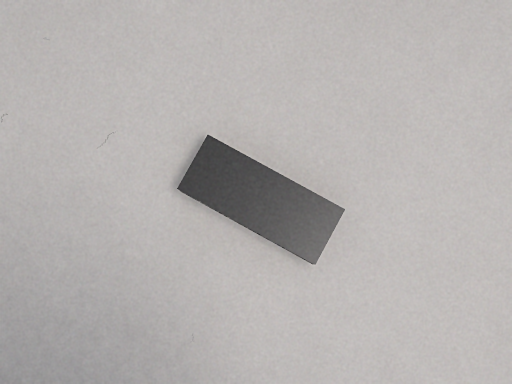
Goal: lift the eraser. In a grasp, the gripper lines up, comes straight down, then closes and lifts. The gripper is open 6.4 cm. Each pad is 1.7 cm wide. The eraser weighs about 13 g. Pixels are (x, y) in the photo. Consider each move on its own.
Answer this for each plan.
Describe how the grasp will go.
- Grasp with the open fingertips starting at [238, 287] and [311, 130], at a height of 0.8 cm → It's held firmly, and lifts cleanly.
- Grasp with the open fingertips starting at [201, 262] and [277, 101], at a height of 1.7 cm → The fingers miss it, and close on air.
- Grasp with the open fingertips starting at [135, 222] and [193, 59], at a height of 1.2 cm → The fingers miss it, and close on air.
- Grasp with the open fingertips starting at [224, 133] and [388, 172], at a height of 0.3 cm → A finger hits the eraser on the way in.
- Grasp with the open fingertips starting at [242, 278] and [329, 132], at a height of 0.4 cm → It's held firmly, and lifts cleanly.
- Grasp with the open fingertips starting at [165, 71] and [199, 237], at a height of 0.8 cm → It slips out as the fingers close.
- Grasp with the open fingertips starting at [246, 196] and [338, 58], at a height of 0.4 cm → A finger hits the eraser on the way in.
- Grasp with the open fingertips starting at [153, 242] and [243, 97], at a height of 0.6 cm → It's held firmly, and lifts cleanly.
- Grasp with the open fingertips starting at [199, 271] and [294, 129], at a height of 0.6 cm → It's held firmly, and lifts cleanly.
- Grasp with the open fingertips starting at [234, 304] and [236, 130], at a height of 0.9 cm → It's held firmly, and lifts cleanly.
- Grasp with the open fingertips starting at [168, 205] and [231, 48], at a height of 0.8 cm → It slips out as the fingers close.
